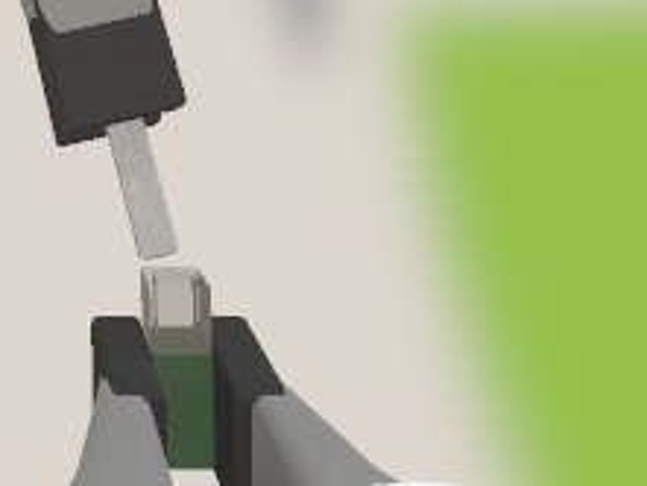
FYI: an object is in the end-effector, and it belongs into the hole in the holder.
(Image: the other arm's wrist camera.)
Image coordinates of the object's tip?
x=159, y=256
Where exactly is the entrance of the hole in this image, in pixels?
x=174, y=277
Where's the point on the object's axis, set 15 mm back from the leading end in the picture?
x=131, y=150
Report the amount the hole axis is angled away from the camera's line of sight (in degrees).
71.5°
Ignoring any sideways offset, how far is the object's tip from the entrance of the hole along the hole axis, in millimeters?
3.4 mm
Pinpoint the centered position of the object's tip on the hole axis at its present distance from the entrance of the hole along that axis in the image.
x=174, y=253
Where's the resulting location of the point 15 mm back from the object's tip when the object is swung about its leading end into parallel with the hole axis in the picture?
x=157, y=150
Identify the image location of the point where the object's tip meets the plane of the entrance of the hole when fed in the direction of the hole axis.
x=159, y=280
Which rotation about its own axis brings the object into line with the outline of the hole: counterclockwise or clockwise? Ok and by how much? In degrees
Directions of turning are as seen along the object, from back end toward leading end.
Can't tell exactly from this view: probably between 25.0° clockwise and 6.0° counterclockwise. A closer look or another angle would help.
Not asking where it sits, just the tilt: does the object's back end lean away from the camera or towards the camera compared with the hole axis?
Away
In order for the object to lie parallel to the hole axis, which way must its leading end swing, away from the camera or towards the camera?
Away
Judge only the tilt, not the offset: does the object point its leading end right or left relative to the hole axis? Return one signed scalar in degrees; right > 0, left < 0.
15.1
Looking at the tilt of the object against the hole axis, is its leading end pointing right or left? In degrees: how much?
Right, 15.1°
